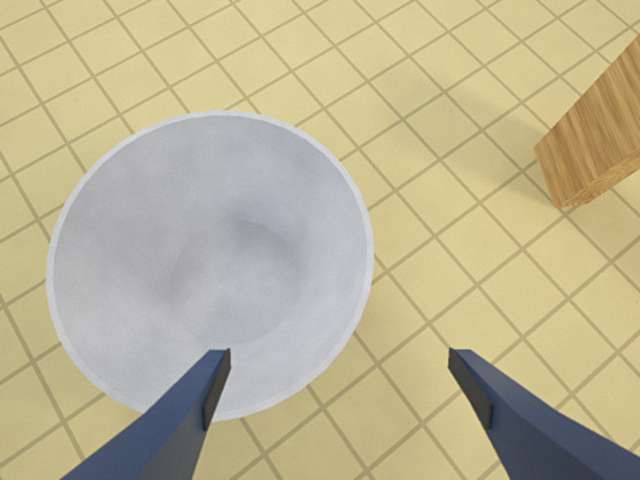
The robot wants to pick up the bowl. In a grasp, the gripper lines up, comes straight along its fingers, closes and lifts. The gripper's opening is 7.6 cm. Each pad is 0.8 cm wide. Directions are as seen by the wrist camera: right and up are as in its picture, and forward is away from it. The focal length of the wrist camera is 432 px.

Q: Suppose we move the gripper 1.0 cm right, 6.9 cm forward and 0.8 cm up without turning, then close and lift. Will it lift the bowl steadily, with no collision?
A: No
